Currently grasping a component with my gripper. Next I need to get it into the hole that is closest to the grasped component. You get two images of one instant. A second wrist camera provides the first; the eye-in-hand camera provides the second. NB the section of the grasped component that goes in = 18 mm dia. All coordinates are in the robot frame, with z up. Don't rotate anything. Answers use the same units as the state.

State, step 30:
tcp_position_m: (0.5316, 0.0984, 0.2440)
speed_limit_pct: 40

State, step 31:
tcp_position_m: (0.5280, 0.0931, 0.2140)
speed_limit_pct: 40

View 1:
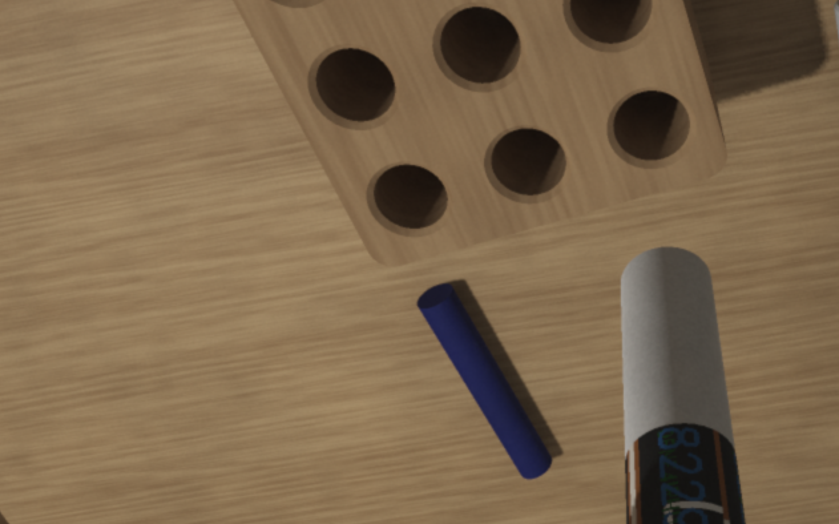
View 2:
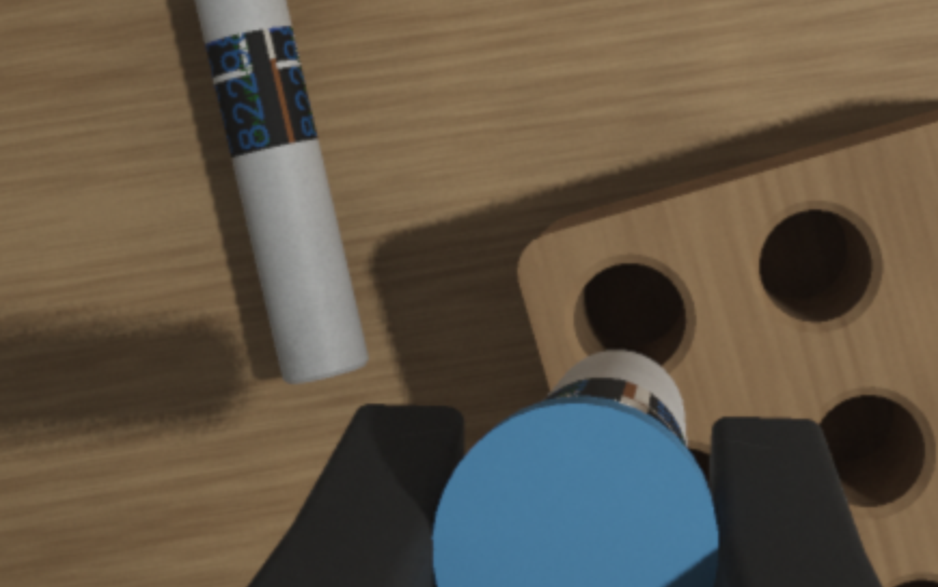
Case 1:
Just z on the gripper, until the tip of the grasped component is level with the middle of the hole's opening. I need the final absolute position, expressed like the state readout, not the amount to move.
(0.5280, 0.0931, 0.1366)

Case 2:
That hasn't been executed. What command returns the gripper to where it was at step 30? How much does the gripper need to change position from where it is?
(0.0036, 0.0053, 0.0300)

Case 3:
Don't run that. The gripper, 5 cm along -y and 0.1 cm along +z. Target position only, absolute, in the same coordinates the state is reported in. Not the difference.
(0.5280, 0.0431, 0.2150)
